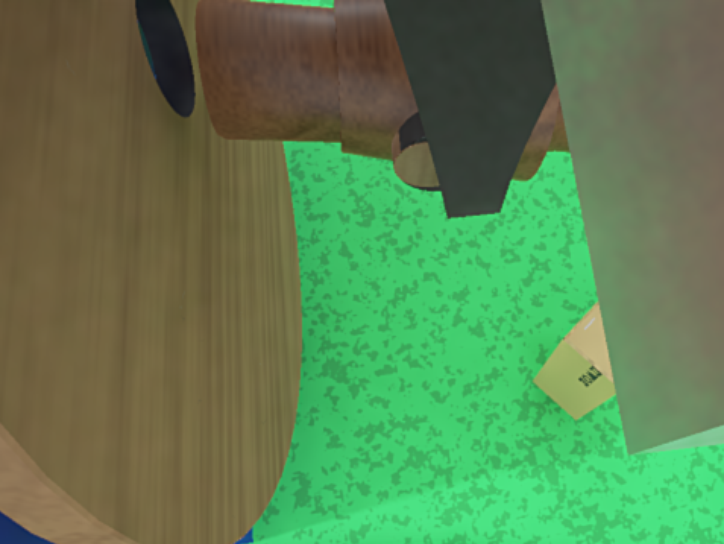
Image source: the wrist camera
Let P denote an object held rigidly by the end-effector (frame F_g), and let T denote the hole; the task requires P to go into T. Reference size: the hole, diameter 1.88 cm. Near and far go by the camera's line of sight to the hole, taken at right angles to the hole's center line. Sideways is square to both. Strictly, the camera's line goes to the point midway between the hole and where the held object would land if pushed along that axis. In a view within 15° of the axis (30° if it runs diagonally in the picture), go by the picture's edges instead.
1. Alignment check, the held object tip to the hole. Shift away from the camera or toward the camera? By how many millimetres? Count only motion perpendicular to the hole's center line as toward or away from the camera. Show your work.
Tip at (211, 71), hole at (168, 49)
Gap along the axis ≈ 6.4 mm
Pushed straight in, it lands at (166, 74)
Its miss has a component of 9.2 px toward the camera
Scale that way ≈ 2.39 px/mm
Offset = 9.2 / 2.39 = 3.8 mm
=> Away, 3.8 mm
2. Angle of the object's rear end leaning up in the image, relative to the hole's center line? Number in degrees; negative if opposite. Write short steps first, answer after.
Tip at (211, 71)
20 mm back along its center line: (349, 79)
If it were straight, that would be at (348, 64)
The difference has a component of 15.9 px down in the image
At about 7.47 px/mm, that's 15.9 / 7.47 = 2.1 mm
Its rear end leans asin(2.1 / 20) = 6° that way, so its tip points up in the image
=> -6
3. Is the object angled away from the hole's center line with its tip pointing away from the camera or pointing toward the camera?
Toward
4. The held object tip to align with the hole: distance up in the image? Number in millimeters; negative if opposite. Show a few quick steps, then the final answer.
Tip at (211, 71), hole at (168, 49)
Gap along the axis ≈ 6.4 mm
Pushed straight in, it lands at (166, 74)
Its miss has a component of 25.5 px down in the image
Scale that way ≈ 8.02 px/mm
Offset = 25.5 / 8.02 = 3.2 mm
=> 3.2
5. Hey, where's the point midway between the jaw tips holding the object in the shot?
(459, 114)
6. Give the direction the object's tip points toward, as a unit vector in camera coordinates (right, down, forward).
[-0.97, 0.06, -0.22]
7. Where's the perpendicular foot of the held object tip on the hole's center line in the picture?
(212, 46)
